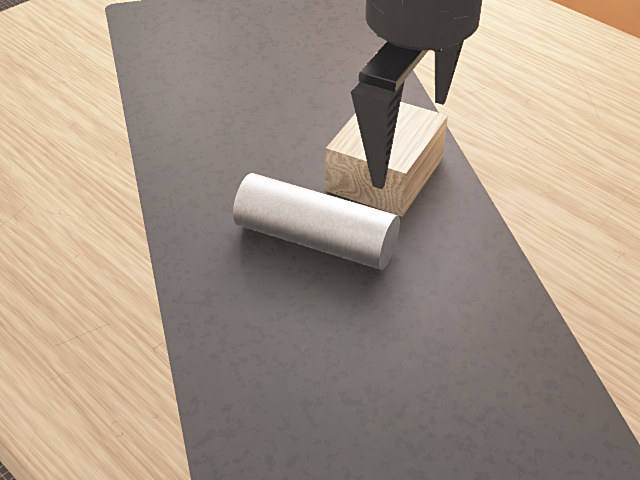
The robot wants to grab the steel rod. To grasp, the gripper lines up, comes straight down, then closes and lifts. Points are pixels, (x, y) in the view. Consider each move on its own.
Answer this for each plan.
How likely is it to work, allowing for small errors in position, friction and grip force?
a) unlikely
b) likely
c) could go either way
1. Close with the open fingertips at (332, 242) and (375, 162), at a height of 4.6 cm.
a
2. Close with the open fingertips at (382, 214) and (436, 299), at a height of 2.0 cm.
a
